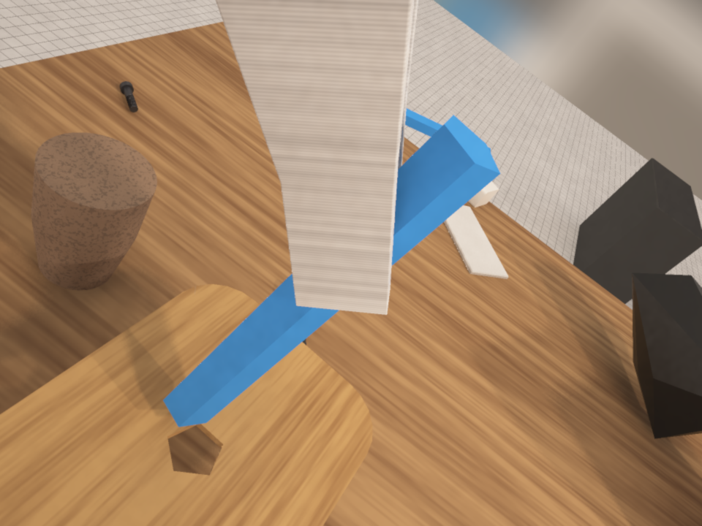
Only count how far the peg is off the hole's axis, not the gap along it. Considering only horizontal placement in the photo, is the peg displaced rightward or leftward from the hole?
It's displaced leftward.
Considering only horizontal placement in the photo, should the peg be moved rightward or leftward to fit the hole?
It should be moved rightward.
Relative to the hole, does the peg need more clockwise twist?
Yes.
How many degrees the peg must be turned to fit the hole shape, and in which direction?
22° clockwise
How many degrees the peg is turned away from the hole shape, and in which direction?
22° counterclockwise
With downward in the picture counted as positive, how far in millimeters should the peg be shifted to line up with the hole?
+6.5 mm
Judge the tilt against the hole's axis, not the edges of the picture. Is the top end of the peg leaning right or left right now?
Right
